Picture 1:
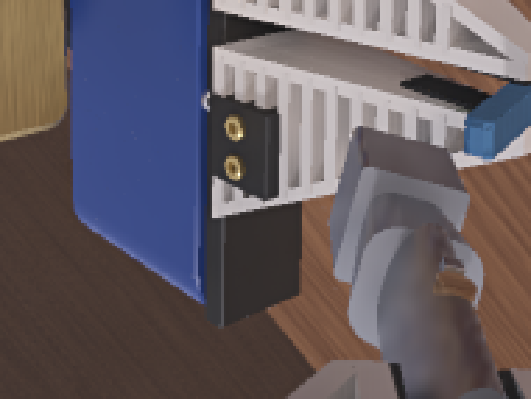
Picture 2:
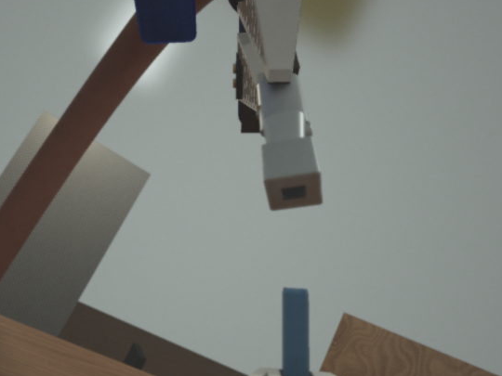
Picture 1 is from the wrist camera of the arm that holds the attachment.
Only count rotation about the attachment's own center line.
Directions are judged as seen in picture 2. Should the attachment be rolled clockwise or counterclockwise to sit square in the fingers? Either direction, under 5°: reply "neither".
clockwise

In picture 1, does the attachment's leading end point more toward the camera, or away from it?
away

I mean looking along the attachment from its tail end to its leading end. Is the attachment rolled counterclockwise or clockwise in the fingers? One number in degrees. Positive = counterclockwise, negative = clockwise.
-13

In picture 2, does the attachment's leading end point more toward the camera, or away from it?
toward
